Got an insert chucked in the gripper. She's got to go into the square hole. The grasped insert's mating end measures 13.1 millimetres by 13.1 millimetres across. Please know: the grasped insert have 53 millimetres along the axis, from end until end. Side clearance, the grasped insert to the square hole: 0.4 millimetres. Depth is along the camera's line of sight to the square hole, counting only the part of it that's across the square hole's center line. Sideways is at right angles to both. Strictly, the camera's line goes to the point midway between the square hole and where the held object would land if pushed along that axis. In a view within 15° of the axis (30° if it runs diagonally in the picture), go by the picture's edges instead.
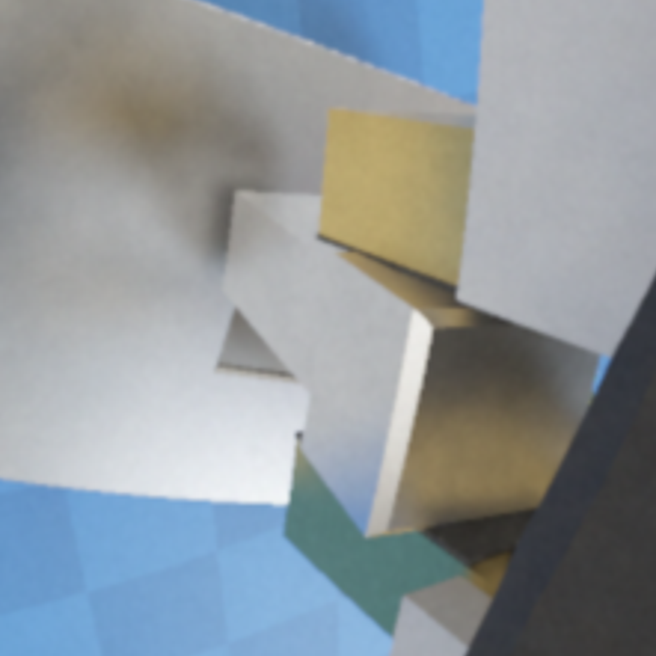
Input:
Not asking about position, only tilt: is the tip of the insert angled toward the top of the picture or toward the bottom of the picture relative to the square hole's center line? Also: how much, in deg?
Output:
Up, 7 deg
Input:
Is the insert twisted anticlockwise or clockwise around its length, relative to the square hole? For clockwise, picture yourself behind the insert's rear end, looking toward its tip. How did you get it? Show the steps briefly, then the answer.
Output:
Across its tip, its midline runs from [271, 291] to [284, 193]
Matched to the square hole, that would run from [261, 290] to [293, 195]
So it's rolled about 12° anticlockwise
So: Anticlockwise
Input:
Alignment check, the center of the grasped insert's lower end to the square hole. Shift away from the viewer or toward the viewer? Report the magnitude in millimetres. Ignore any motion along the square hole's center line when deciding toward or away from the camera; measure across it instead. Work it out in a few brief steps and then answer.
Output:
Tip at [277, 243], square hole at [276, 329]
Gap along the axis ≈ 3.9 mm
Pushed straight in, it lands at [263, 236]
Its miss has a component of 56.2 px toward the viewer
Scale that way ≈ 6.12 px/mm
Offset = 56.2 / 6.12 = 9.2 mm
So: Away, 9.2 mm
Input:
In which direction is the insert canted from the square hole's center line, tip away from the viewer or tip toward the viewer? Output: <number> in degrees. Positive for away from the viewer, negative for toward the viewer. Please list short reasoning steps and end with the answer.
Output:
Tip at [277, 243]
50 mm back along its center line: [485, 410]
If it were straight, that would be at [574, 368]
The difference has a component of 51.2 px toward the viewer
At about 7.36 px/mm, that's 51.2 / 7.36 = 7.0 mm
Its rear end leans asin(7.0 / 50) = 8° that way, so its tip points away from the viewer
So: 8
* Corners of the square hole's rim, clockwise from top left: [248, 273], [330, 289], [301, 380], [218, 369]
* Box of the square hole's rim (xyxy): [218, 273, 330, 380]
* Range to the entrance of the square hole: 11.8 cm
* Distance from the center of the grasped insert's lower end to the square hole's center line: 13.7 mm
